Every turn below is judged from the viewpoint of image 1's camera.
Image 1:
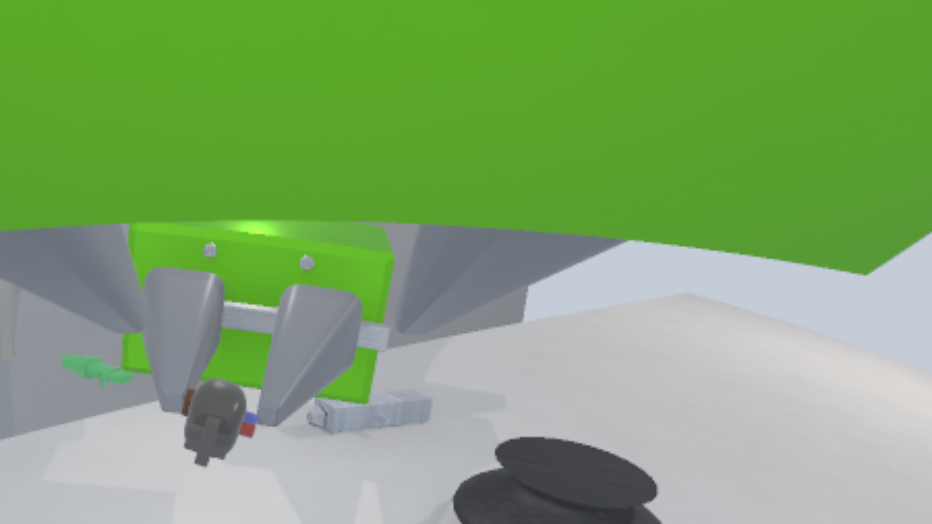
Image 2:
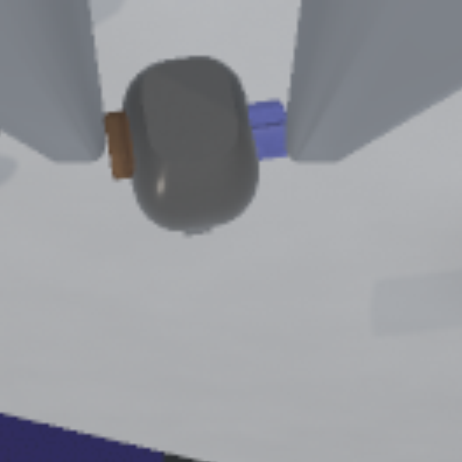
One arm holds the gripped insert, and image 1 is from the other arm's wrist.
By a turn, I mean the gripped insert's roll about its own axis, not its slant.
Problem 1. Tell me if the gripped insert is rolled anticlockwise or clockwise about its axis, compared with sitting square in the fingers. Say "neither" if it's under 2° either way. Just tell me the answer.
Clockwise
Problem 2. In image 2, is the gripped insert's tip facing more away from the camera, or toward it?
Away
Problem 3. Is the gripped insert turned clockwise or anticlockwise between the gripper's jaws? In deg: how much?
10° clockwise
